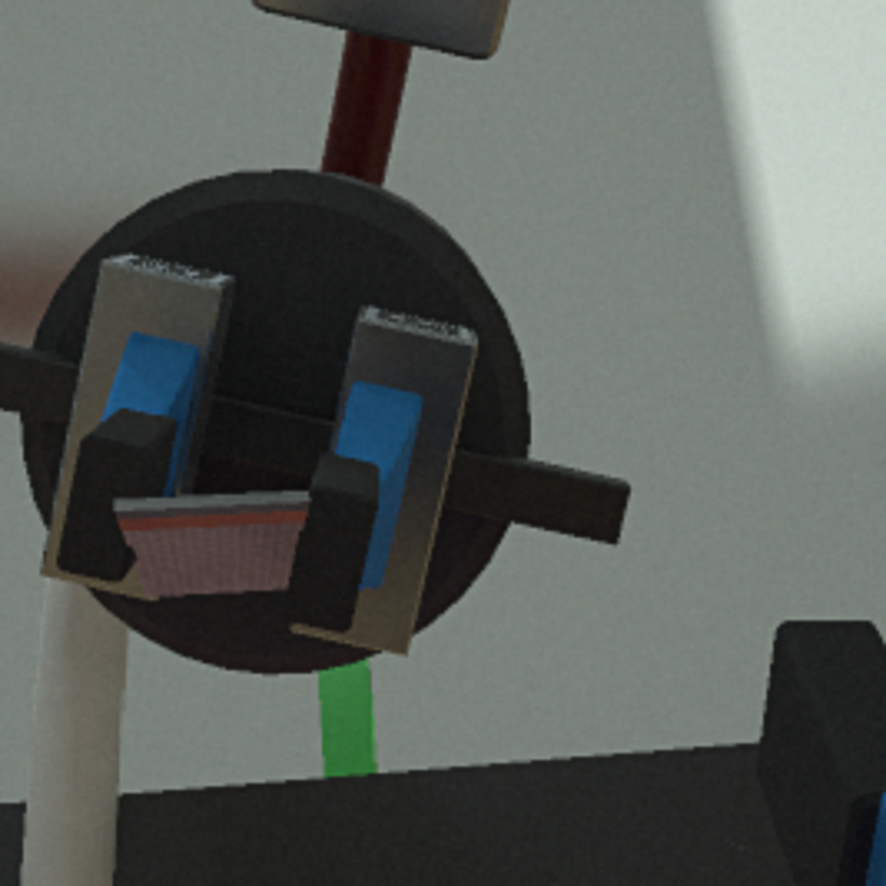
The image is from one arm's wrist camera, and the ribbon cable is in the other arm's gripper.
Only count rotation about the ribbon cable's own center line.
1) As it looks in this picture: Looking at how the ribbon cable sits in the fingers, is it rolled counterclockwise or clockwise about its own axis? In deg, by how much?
Counterclockwise, 16°
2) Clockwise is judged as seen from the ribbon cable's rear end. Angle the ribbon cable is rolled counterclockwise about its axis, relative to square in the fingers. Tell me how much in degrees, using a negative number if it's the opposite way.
-16
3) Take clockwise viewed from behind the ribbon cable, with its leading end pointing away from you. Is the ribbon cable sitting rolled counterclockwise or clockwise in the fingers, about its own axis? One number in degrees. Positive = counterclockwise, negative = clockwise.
-16
